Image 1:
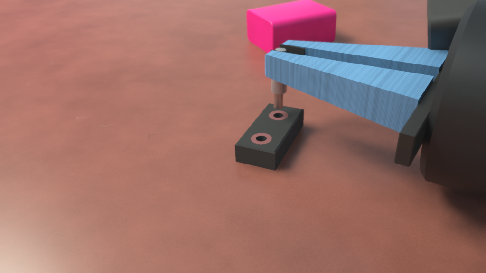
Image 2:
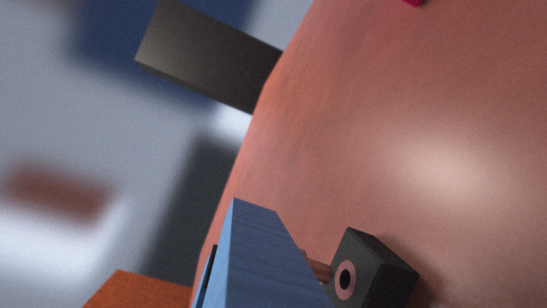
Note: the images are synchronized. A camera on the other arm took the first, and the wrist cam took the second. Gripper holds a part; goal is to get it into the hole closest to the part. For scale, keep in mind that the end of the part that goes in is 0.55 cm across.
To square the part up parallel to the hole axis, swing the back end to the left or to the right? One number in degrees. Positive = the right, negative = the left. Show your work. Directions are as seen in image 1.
Tip at (278, 107)
30 mm back along its center line: (280, 60)
If it were straight, that would be at (278, 60)
The difference has a component of 2.0 px to the right
At about 1.79 px/mm, that's 2.0 / 1.79 = 1.1 mm
Its back end leans asin(1.1 / 30) = 2° that way, so its tip points to the left
Final answer: -2

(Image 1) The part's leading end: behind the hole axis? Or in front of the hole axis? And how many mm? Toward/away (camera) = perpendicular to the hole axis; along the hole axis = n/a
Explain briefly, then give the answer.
Image 1: tip at (278, 107), hole at (278, 115)
Image 2: tip at (330, 275), hole at (344, 279)
Let g be the gap along the axis, d the offset away from image 1's camera, and s the offset to the right in image 1
s ≈ -0.1 mm
In image 1 it looks 4.5 mm out along the axis: 0.87 g + 0.5 d = 4.5
In image 2 it looks 0.1 mm across the axis (down is positive): -0.99 d + 0.11 s = 0.1
Solving: g = 5.2 mm, d = -0.1 mm
Final answer: in front, 0.1 mm

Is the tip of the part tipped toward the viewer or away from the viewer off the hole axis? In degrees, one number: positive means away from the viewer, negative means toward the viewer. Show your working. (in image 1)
If it were straight, the part would be seen about 61° from end-on
It's seen about 64° from end-on
Its back end leans 64 - 61 = 3° away from the viewer, so its tip points toward the viewer
Final answer: -3

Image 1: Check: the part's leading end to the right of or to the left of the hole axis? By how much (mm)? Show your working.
Tip at (278, 107), hole at (278, 115)
Gap along the axis ≈ 5.3 mm
Pushed straight in, it lands at (278, 115)
Its miss has a component of 0.1 px to the left
Scale that way ≈ 1.66 px/mm
Offset = 0.1 / 1.66 = 0.1 mm
Final answer: left, 0.1 mm
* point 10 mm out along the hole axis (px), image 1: (278, 100)
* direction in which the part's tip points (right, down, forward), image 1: [0.00, 0.86, 0.51]
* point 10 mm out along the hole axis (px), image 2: (317, 270)
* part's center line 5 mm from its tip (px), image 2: (316, 270)
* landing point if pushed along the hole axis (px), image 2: (344, 279)
